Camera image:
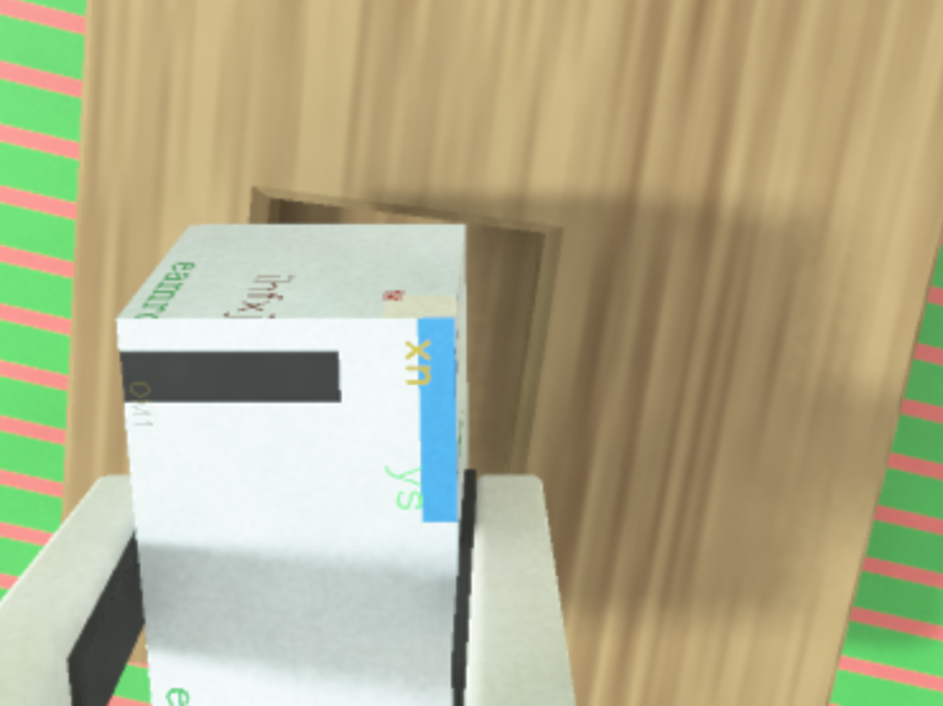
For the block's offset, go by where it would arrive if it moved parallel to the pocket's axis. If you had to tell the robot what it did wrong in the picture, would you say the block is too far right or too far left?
I'd say it's too far left.
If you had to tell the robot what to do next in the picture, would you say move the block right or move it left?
I'd say move it right.
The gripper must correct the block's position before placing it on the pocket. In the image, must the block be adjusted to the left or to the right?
To the right
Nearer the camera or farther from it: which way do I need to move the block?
Farther from it.
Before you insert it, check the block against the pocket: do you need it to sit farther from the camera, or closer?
Farther
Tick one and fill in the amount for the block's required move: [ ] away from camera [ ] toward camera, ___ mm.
Away from camera, 6.8 mm
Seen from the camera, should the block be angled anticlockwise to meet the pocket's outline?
No
